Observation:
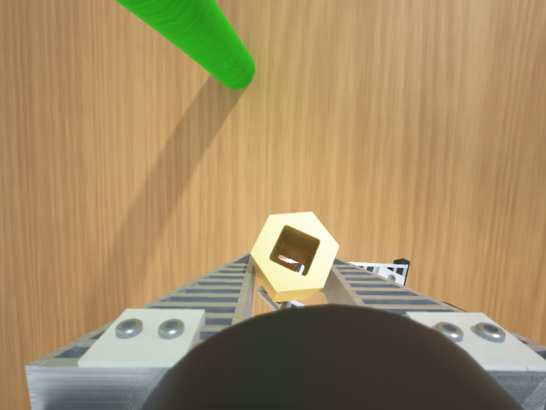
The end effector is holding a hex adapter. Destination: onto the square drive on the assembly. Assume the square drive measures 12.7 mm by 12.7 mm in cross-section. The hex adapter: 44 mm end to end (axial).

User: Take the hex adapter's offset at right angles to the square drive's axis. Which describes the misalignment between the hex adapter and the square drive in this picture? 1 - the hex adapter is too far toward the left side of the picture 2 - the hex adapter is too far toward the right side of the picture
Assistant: 2

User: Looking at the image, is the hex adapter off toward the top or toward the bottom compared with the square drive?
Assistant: It's off toward the bottom of the image.

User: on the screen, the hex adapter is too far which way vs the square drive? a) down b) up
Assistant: a

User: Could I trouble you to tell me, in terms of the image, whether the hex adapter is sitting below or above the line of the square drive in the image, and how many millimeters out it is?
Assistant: Below, 1 mm
